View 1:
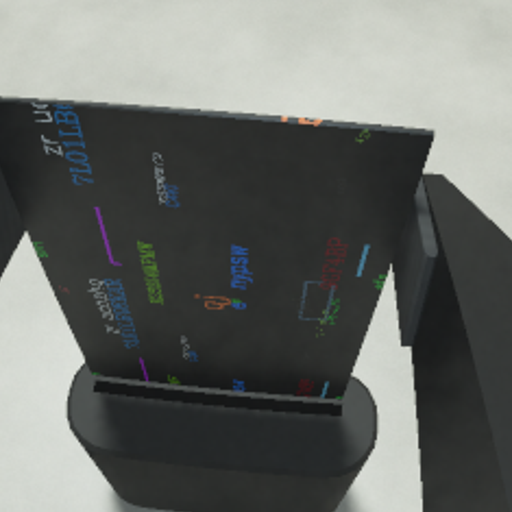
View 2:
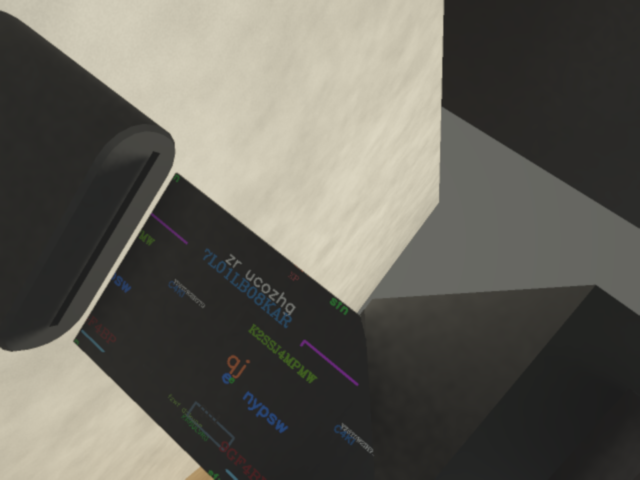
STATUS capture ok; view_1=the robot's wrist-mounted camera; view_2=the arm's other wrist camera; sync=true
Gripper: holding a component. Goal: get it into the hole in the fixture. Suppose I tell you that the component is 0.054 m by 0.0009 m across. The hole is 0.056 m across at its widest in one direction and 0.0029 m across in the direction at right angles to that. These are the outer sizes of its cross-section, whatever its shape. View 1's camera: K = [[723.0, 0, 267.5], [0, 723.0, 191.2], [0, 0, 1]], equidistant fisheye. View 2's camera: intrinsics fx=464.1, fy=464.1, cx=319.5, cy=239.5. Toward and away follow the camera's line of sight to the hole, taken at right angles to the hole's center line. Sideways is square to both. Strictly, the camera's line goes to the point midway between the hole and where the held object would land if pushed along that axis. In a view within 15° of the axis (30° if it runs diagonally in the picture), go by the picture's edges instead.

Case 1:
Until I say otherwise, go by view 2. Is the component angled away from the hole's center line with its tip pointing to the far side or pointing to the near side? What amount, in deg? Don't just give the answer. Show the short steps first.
Tip at (123, 259)
50 mm back along its center line: (268, 387)
If it were straight, that would be at (268, 387)
The difference has a component of 0.0 px to the near side
At about 0.56 px/mm, that's 0.0 / 0.56 = 0.0 mm
Its back end leans asin(0.0 / 50) = 0° that way
Answer: 0°
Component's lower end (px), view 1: (215, 387)
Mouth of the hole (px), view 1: (216, 399)
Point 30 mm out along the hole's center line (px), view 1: (212, 345)
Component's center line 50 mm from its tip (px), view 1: (206, 271)
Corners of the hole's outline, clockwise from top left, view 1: (95, 379), (342, 404), (342, 416), (93, 391)
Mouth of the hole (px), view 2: (103, 242)
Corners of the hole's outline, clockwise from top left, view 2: (153, 151), (160, 153), (57, 325), (48, 327)
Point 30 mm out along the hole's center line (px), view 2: (184, 314)
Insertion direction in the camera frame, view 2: [-0.78, -0.58, 0.24]
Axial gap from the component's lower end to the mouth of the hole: 7.5 mm
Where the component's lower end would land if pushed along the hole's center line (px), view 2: (103, 242)
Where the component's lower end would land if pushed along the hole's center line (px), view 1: (216, 399)
